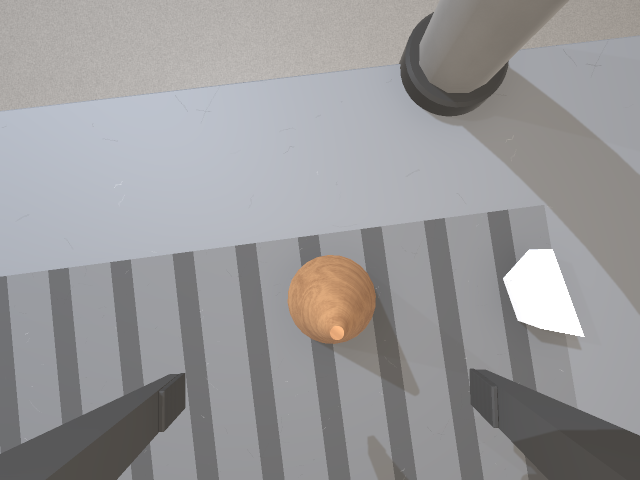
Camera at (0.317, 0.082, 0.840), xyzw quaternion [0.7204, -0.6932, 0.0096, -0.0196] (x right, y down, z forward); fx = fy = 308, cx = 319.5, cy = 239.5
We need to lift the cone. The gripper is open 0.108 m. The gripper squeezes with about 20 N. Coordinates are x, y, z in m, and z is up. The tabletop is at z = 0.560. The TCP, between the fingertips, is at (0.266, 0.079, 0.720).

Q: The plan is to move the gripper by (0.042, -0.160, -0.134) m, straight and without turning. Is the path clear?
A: No.

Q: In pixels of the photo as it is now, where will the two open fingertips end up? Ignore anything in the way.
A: (456, 273) and (590, 270)

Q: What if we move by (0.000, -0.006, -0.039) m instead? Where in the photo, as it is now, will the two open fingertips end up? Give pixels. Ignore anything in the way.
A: (232, 356) and (445, 353)

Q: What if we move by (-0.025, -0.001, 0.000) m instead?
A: (186, 457) and (472, 453)

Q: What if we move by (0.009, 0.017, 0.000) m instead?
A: (142, 364) and (423, 360)

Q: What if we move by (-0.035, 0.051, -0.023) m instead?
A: (92, 440) and (329, 437)

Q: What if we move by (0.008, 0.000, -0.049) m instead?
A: (226, 335) and (427, 332)

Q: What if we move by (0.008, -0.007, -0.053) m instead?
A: (242, 334) and (438, 331)

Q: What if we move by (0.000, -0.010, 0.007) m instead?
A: (204, 399) and (505, 395)

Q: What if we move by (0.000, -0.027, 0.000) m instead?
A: (257, 393) and (542, 389)
